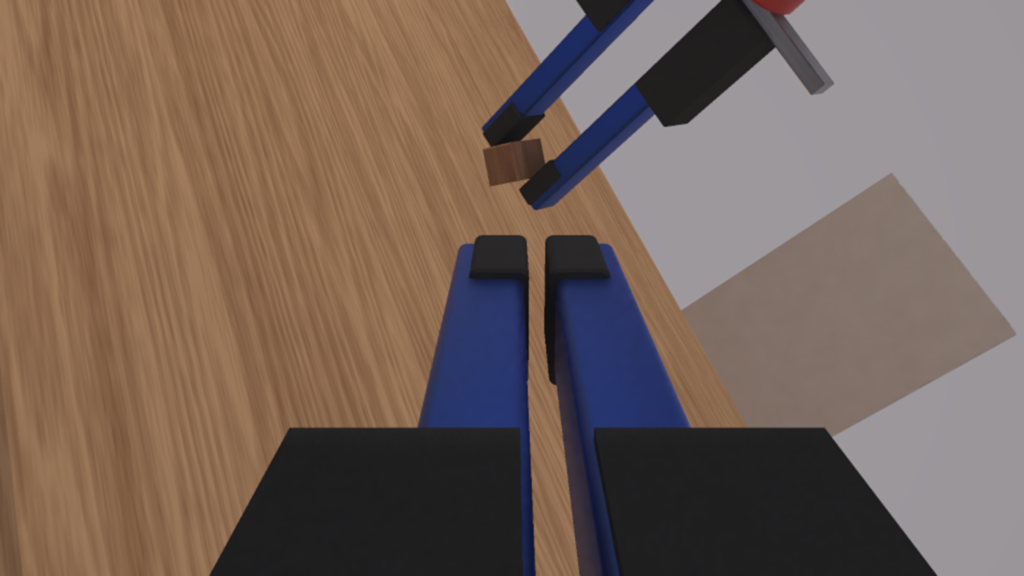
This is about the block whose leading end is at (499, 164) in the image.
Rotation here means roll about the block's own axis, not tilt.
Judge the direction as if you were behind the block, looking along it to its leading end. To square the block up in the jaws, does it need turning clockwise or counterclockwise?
clockwise
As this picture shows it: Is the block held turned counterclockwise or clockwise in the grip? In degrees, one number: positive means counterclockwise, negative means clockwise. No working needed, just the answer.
-27
